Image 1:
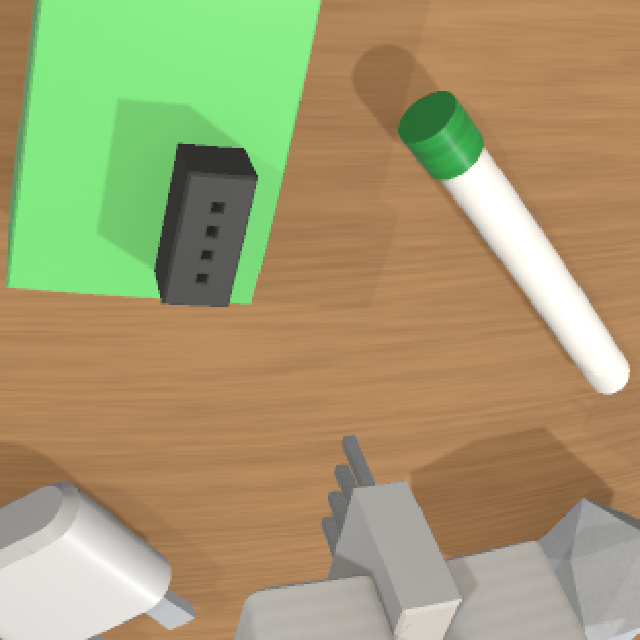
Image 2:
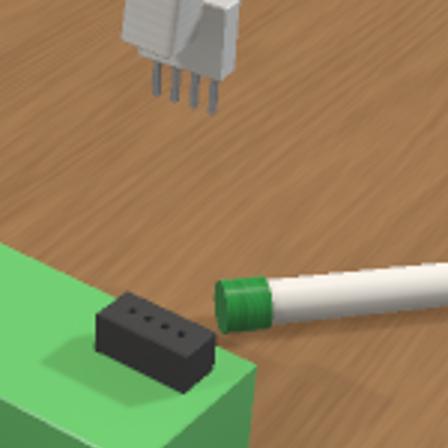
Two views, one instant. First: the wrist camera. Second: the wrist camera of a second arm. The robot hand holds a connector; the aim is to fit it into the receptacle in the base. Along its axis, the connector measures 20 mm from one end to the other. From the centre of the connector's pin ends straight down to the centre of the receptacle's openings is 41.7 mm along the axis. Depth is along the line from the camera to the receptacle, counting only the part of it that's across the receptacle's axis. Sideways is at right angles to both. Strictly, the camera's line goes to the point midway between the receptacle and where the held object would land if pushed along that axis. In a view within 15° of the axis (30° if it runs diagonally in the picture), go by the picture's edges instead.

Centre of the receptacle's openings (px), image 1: (209, 244)
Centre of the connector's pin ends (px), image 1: (337, 481)
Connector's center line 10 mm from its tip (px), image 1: (369, 564)
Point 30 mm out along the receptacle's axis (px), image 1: (262, 400)
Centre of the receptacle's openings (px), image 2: (156, 321)
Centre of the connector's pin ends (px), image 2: (184, 104)
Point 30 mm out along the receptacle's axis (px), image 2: (164, 175)
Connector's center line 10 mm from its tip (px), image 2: (187, 49)
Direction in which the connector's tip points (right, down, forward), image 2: [-0.10, 0.85, 0.52]
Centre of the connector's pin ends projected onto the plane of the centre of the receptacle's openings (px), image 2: (170, 309)
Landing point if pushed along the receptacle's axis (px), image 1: (243, 245)

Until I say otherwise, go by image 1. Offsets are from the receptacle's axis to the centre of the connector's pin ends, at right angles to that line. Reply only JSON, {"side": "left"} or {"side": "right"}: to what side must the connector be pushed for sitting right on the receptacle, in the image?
{"side": "left"}

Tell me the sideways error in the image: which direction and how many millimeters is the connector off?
Right, 3.9 mm

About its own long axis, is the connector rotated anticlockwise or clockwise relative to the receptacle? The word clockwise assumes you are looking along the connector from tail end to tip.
Anticlockwise

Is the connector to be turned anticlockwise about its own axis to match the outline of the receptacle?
No

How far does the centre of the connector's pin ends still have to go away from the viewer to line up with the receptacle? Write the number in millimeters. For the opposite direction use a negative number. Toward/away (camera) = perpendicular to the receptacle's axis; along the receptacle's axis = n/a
-2.0

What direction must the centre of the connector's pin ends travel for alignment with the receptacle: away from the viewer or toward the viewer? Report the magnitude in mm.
2.0 mm toward

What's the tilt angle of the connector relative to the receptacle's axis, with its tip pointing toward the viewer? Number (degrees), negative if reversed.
-0.1

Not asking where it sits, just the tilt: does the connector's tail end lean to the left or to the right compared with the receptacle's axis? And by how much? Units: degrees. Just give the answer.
0.1° left

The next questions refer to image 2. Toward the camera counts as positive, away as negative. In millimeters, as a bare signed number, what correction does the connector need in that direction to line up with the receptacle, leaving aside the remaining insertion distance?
3.7

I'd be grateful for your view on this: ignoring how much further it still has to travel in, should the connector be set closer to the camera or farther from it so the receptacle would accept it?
closer

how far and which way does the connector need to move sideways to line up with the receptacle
2.4 mm left

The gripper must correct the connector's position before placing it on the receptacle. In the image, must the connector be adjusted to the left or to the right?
To the left
